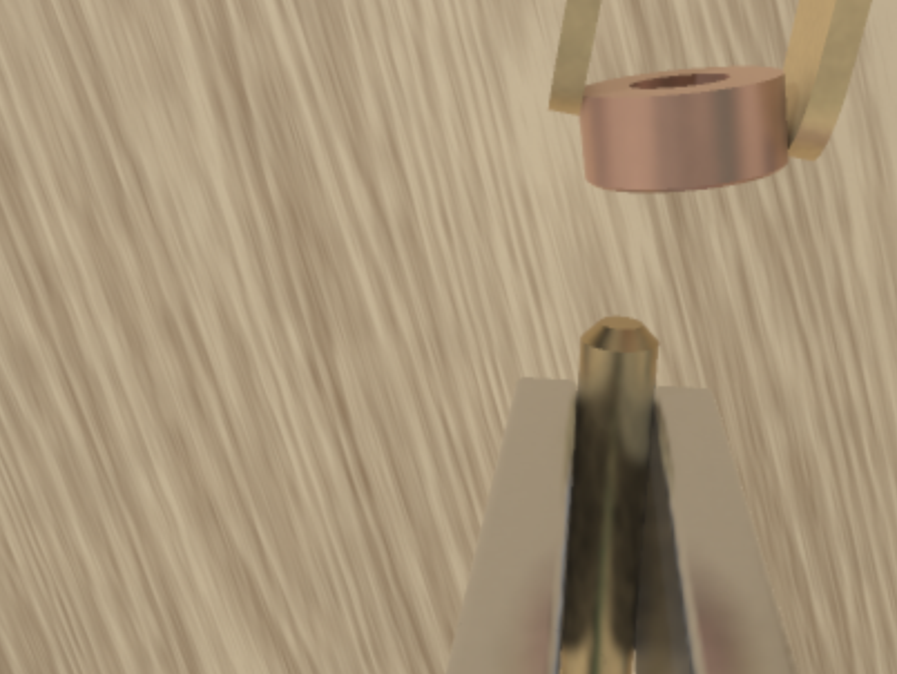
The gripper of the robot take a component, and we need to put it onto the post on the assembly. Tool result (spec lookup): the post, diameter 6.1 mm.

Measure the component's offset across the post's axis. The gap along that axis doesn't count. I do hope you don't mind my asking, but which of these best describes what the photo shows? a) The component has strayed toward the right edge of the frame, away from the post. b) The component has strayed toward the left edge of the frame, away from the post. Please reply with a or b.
a

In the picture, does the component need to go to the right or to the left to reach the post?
It needs to go to the left.

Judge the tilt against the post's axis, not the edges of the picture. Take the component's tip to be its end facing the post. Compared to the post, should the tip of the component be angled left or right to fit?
Left.

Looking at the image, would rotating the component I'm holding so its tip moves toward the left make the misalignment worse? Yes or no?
No

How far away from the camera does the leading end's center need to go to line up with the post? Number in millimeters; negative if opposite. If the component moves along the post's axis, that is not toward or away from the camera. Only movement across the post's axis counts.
-0.7

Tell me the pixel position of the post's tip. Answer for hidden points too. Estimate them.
(621, 322)

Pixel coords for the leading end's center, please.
(686, 171)

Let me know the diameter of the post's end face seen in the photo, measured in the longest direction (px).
43 px

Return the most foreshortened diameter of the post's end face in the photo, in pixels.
13 px

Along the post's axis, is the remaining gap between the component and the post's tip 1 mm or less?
no

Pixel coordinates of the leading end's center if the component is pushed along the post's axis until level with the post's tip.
(673, 324)

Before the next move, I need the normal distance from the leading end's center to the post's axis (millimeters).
4.1 mm
